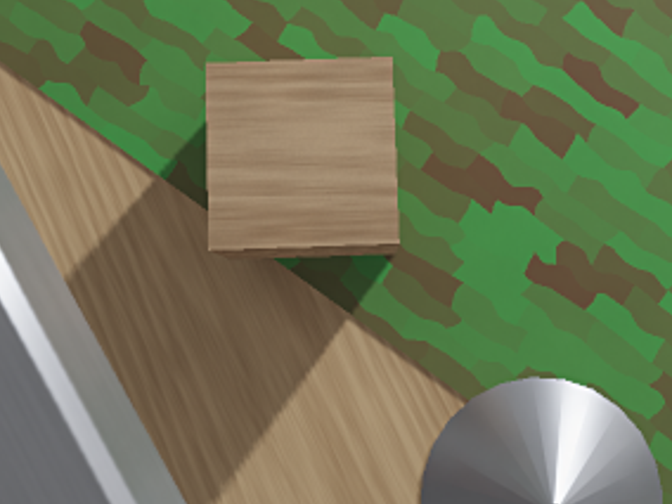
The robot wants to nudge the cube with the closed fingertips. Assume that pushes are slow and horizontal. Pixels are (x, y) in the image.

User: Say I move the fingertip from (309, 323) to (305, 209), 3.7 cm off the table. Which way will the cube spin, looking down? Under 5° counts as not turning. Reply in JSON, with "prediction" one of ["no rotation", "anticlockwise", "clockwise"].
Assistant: {"prediction": "no rotation"}

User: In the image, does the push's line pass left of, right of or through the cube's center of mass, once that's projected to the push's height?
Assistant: Through it

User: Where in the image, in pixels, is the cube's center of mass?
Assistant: (306, 164)

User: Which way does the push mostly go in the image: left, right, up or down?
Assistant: up
